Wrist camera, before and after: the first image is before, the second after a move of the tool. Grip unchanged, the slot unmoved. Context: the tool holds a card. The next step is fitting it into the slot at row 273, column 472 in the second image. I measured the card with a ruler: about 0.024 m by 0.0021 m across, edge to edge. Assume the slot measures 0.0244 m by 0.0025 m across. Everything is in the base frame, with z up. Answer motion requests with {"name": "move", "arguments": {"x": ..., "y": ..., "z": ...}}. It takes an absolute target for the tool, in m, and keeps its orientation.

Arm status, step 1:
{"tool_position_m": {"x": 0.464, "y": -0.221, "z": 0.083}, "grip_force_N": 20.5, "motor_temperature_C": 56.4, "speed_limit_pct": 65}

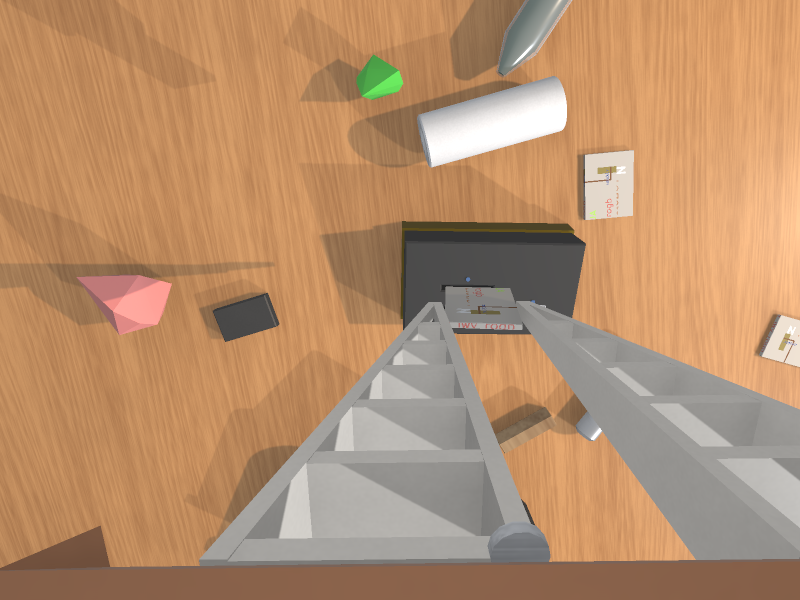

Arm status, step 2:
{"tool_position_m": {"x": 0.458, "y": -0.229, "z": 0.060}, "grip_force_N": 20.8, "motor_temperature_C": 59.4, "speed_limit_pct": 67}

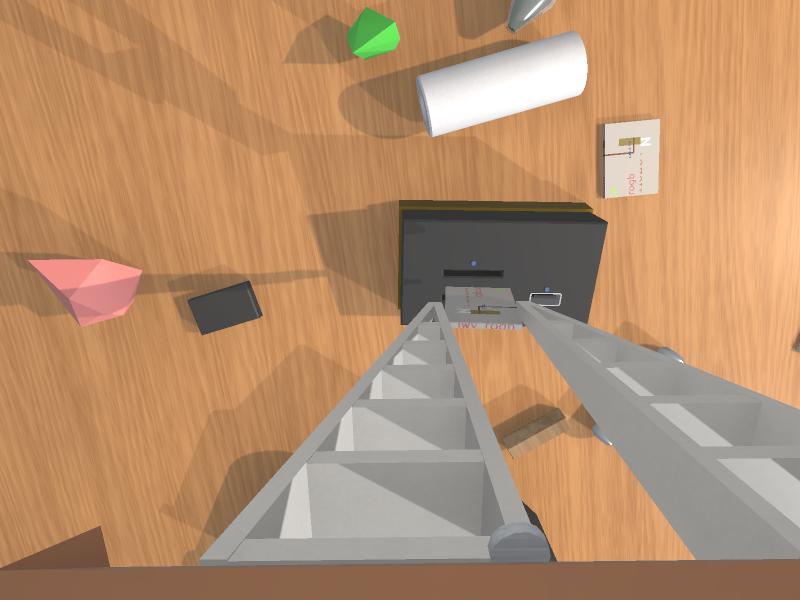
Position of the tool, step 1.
{"x": 0.464, "y": -0.221, "z": 0.083}
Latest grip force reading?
20.8 N
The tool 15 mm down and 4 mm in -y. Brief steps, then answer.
Now at {"x": 0.458, "y": -0.229, "z": 0.060}
Move by {"x": 0.000, "y": -0.004, "z": -0.015}
x: 0.458 + 0.000 = 0.458
y: -0.229 - 0.004 = -0.233
z: 0.060 - 0.015 = 0.045
Answer: {"name": "move", "arguments": {"x": 0.458, "y": -0.233, "z": 0.045}}
